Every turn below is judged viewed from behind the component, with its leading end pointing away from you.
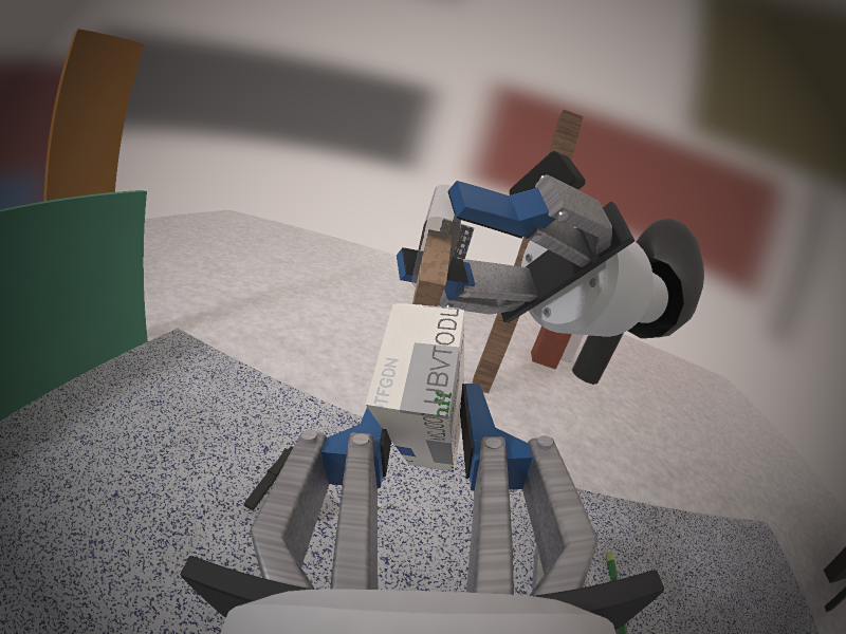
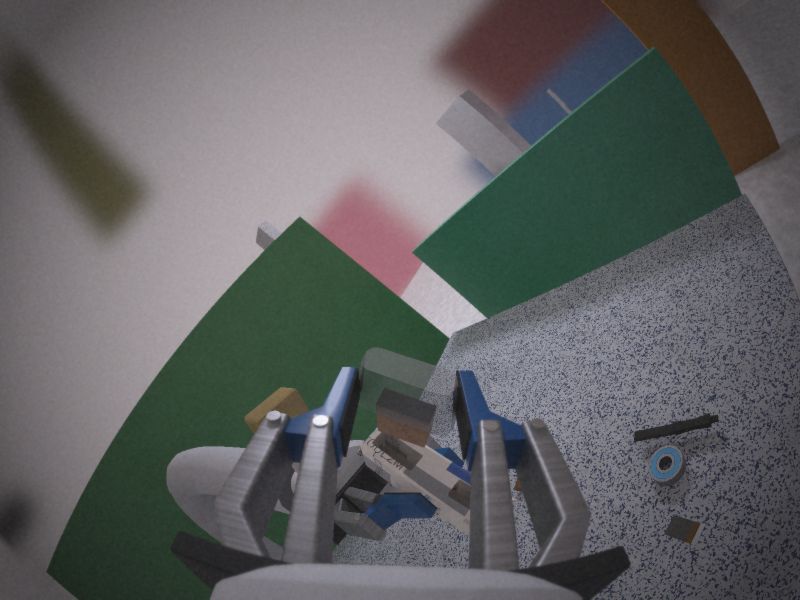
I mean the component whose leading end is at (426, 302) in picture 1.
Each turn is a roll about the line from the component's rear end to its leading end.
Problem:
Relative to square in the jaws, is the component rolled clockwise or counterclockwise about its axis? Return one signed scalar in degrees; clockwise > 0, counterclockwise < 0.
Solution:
20
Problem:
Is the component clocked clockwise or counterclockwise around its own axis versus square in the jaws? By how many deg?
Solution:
clockwise, 20 degrees
